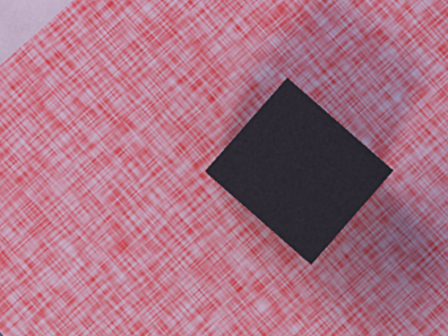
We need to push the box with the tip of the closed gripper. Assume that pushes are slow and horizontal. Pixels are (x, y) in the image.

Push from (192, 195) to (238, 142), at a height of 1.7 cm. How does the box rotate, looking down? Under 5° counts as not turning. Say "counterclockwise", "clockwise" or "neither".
clockwise
